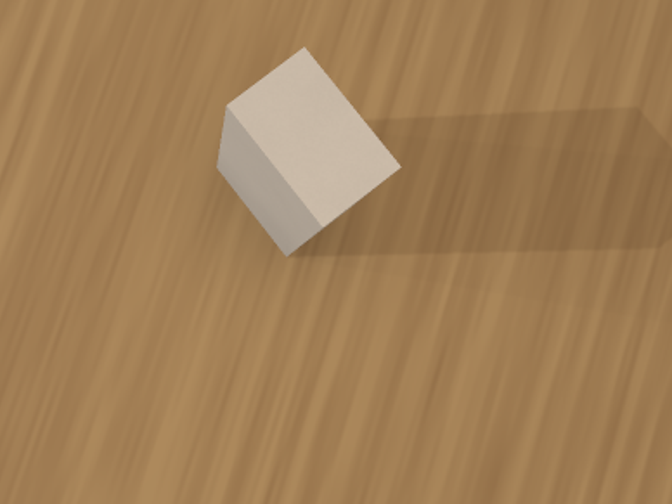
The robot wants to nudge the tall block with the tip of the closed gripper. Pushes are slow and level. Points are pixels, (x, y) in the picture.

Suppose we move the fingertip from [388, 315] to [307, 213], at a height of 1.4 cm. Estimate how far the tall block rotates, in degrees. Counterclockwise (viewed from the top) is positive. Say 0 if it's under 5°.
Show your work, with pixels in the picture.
In the picture, it goes mostly up.
The center of mass is at [294, 167]. Projected to the push's height, it's at [283, 184].
The push's line passes through the center of mass.
Pushing up, through the center of mass, slides it with almost no turn.
Answer: 0
